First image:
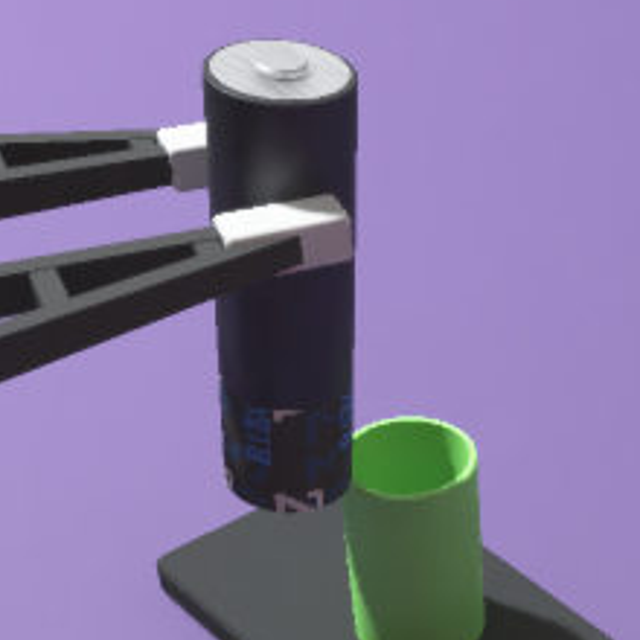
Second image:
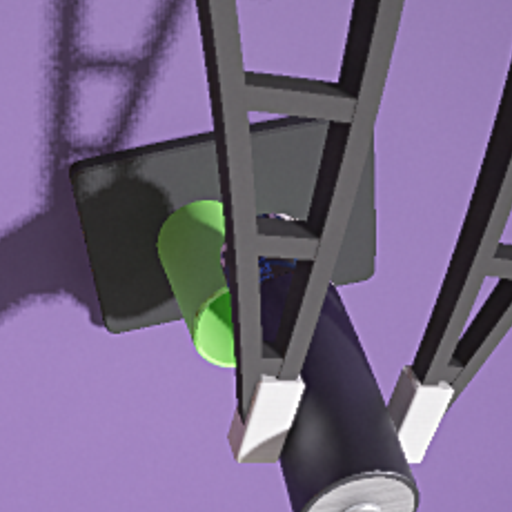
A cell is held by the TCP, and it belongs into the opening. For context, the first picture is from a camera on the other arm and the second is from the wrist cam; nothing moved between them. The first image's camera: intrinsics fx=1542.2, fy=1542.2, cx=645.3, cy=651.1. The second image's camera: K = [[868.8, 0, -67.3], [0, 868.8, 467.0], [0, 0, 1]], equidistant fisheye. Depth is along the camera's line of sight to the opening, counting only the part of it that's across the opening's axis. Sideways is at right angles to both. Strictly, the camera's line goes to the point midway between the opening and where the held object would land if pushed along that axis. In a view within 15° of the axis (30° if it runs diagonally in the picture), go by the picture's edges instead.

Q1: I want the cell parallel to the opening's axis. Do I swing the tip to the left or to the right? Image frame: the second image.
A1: Left
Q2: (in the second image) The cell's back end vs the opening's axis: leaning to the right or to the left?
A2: Left
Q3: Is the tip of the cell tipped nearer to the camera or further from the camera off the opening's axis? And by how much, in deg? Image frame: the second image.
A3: 2° nearer
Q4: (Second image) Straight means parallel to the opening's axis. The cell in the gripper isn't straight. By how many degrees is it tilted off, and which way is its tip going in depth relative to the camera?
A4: 2°, tip toward the camera
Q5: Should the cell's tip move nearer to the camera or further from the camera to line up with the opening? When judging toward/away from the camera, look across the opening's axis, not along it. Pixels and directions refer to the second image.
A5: Further
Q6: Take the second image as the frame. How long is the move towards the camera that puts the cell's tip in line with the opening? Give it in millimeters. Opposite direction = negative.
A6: -16.8
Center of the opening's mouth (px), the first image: [407, 456]
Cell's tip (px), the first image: [288, 475]
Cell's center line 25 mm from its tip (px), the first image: [286, 348]
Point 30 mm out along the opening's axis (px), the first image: [395, 303]
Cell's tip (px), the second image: [266, 252]
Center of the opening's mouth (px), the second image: [242, 326]
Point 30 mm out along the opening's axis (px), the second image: [281, 413]
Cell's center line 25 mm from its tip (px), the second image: [296, 329]
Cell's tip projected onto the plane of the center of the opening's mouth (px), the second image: [264, 248]
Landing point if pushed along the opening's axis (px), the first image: [290, 485]
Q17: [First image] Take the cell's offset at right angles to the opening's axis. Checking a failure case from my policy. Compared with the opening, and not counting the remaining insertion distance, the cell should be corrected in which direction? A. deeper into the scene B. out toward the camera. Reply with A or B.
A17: A
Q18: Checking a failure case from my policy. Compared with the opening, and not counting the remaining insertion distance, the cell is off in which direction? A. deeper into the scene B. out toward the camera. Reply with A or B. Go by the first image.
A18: B
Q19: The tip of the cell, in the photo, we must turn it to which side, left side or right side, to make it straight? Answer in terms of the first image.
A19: right
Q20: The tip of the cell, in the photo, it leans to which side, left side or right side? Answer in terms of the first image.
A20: left
